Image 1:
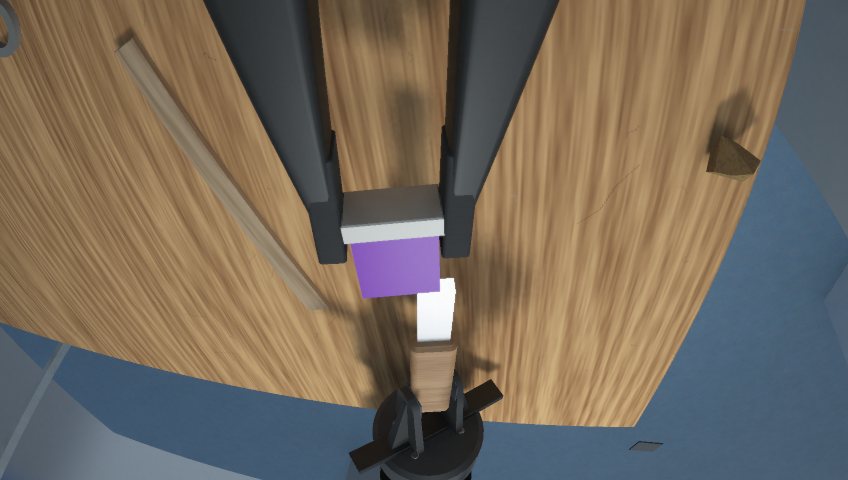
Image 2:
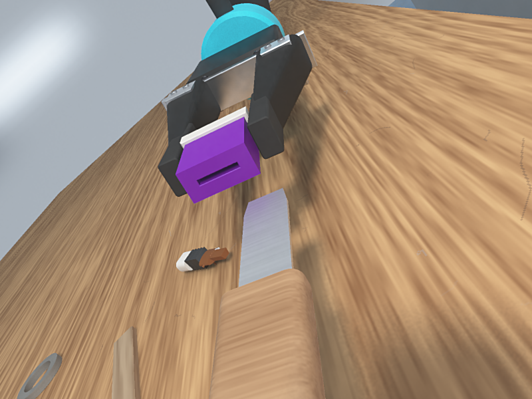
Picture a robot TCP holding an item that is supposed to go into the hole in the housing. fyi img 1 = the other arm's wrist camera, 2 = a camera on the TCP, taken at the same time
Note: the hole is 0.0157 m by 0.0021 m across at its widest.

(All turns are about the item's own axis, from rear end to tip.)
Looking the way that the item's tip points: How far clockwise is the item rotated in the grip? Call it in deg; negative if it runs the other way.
-26

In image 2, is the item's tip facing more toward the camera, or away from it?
away

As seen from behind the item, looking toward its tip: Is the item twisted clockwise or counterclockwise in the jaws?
counterclockwise
